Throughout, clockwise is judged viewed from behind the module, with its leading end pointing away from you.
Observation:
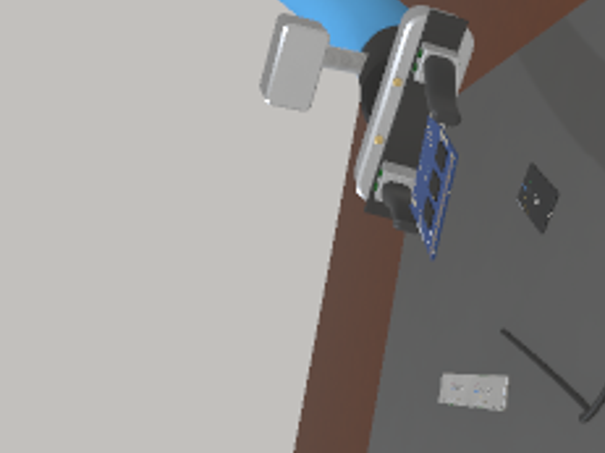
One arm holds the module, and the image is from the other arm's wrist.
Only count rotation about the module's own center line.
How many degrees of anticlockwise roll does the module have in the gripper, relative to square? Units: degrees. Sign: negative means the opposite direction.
-8
